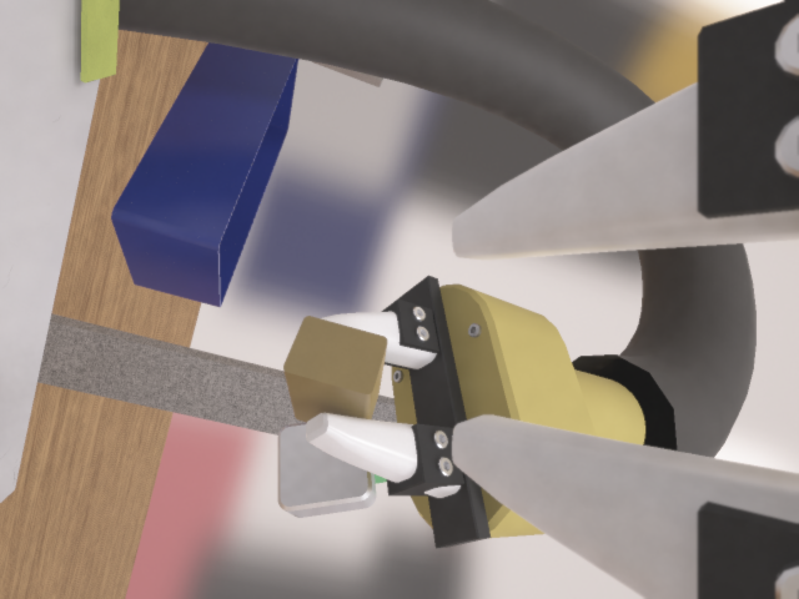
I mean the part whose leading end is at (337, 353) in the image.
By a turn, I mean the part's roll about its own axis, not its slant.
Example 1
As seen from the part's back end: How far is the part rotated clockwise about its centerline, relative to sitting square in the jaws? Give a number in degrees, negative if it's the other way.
-21.8
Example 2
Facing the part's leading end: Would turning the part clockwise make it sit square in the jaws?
no
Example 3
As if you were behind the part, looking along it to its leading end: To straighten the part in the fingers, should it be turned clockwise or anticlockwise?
clockwise
